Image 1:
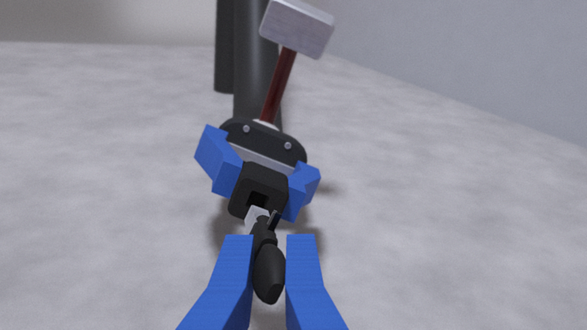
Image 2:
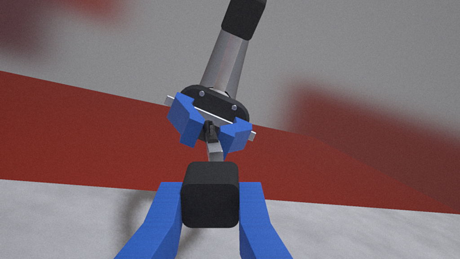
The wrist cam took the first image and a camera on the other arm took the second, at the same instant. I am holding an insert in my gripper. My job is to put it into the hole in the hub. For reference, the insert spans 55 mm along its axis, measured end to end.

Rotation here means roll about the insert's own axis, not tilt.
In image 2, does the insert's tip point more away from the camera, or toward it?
toward
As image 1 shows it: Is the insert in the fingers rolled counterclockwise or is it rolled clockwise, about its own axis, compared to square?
clockwise
